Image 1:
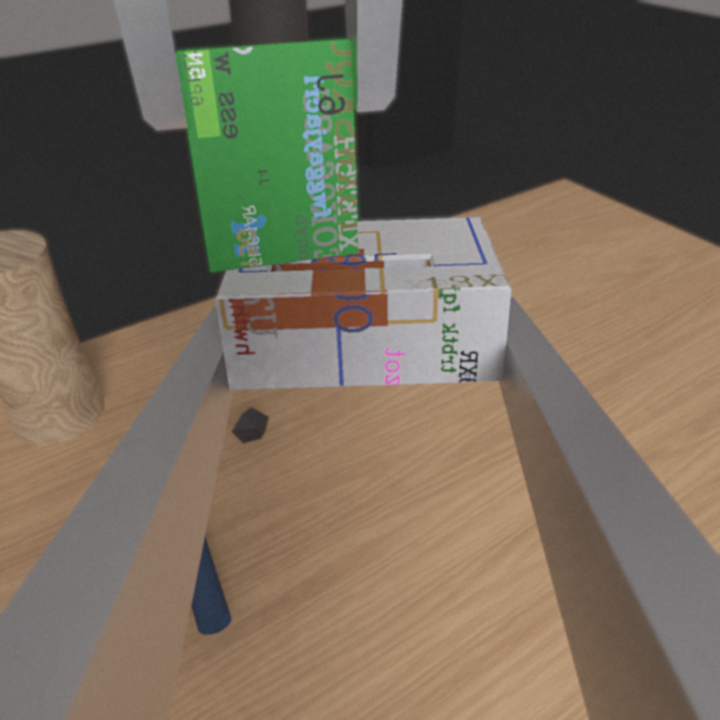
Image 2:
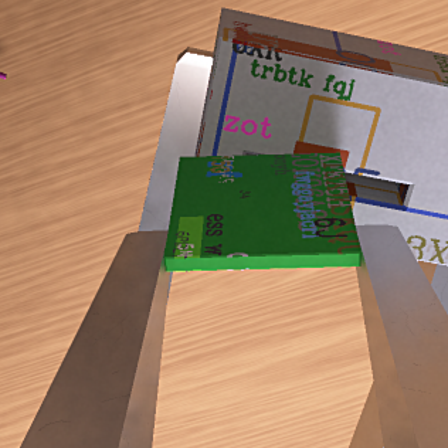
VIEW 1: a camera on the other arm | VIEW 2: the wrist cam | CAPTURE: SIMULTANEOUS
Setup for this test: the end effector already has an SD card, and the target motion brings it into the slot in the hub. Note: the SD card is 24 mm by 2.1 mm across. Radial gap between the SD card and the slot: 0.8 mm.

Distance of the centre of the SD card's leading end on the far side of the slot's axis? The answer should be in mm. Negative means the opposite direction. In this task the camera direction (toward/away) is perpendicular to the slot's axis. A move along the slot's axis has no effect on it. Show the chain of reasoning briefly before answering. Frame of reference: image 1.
Image 1: leading end at [285, 260], slot at [350, 262]
Image 2: leading end at [260, 160], slot at [326, 181]
Let g be the gap along the axis, d the offset away from image 1's camera, and s the offset to the right in image 1
s ≈ -10.5 mm
In image 1 it looks 0.8 mm out along the axis: 0.91 g + 0.41 d + 0.02 s = 0.8
In image 2 it looks -4.8 mm out along the axis: 0.41 g - 0.86 d + 0.29 s = -4.8
Solving: g = 0.2 mm, d = 2.1 mm
Final answer: 2.1

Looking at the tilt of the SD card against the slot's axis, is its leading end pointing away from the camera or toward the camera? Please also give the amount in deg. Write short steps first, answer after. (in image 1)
If it were straight, the SD card would be seen about 66° from end-on
It's seen about 66° from end-on
Its rear end leans 66 - 66 = 0°
Final answer: 0°

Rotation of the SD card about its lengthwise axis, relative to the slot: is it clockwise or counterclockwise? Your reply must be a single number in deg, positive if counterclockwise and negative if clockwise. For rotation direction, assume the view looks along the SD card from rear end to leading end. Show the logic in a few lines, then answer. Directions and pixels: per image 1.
Across its leading end, its midline runs from [210, 270] to [357, 251]
Matched to the slot, that would run from [211, 263] to [359, 258]
So it's rolled about 13° counterclockwise
Final answer: 13

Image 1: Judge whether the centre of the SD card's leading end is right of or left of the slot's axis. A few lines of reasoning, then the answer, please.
Leading end at [285, 260], slot at [350, 262]
Gap along the axis ≈ 0.1 mm
Pushed straight in, it lands at [285, 261]
Its miss has a component of 65.0 px left
Scale that way ≈ 6.21 px/mm
Offset = 65.0 / 6.21 = 10.5 mm
Final answer: Left

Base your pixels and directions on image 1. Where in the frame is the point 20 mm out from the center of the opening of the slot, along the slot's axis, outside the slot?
[345, 135]

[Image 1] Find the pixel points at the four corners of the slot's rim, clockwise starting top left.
[272, 260], [429, 255], [431, 264], [269, 270]

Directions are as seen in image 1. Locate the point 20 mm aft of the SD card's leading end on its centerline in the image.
[272, 134]

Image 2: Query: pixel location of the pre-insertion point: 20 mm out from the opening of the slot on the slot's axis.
[336, 241]

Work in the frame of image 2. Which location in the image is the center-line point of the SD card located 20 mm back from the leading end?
[261, 219]

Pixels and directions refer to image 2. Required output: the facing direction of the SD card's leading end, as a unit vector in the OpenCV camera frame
[-0.01, -0.51, 0.86]

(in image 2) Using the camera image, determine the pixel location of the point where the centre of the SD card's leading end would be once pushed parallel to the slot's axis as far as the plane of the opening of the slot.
[260, 160]
